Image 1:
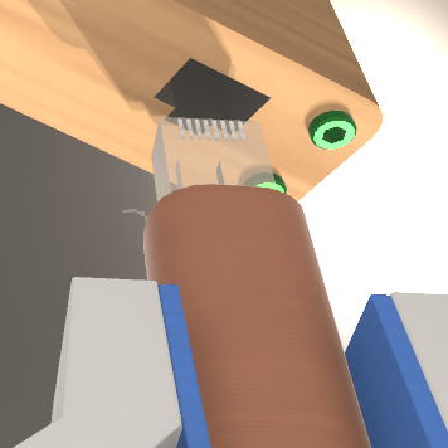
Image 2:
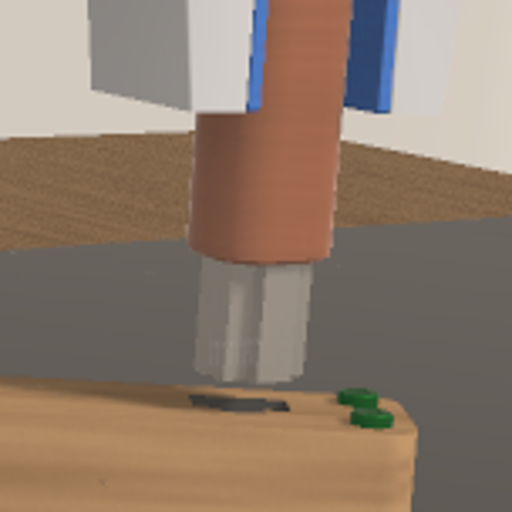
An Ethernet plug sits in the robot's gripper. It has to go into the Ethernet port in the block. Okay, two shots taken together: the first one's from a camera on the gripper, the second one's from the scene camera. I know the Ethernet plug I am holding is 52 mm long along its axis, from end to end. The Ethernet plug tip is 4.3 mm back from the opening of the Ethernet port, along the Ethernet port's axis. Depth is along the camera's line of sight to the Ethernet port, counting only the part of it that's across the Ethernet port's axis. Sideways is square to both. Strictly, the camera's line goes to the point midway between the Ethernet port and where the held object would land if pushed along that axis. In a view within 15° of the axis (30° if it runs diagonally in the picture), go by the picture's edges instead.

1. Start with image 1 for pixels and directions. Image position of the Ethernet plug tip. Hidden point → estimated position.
[203, 137]

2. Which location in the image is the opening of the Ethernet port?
[211, 97]

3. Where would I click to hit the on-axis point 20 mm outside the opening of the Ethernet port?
[241, 210]

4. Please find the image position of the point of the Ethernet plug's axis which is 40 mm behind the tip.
[259, 422]

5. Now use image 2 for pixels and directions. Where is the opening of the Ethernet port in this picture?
[239, 403]

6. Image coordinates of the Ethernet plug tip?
[248, 373]

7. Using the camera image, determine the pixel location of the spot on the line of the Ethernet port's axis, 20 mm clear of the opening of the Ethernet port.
[251, 243]

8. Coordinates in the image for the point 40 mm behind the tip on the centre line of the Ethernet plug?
[274, 46]

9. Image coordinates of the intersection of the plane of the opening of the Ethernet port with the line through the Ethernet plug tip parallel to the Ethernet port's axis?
[245, 408]

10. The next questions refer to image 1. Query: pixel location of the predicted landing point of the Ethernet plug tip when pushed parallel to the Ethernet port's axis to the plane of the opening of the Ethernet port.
[198, 115]

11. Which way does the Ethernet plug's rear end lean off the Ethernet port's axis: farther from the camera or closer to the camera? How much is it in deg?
Farther, 1.4°

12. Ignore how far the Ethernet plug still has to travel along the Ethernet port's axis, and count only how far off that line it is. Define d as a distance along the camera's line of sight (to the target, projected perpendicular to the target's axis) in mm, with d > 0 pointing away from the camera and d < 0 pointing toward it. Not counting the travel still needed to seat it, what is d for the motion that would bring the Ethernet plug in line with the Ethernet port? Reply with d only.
-2.4

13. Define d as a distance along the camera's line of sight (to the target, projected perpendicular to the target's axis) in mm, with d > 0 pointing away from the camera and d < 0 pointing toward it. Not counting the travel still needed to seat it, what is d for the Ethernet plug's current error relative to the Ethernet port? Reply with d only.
2.4

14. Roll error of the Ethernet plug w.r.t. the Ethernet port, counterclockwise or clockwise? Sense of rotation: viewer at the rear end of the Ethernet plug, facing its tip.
Counterclockwise

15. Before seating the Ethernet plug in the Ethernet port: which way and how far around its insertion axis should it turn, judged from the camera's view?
clockwise 28.2°

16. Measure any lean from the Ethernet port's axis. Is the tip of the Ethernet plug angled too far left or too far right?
Too far right

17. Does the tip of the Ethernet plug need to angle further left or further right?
Further left

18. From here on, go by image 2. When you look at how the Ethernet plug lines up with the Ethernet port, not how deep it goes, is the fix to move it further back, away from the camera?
Yes
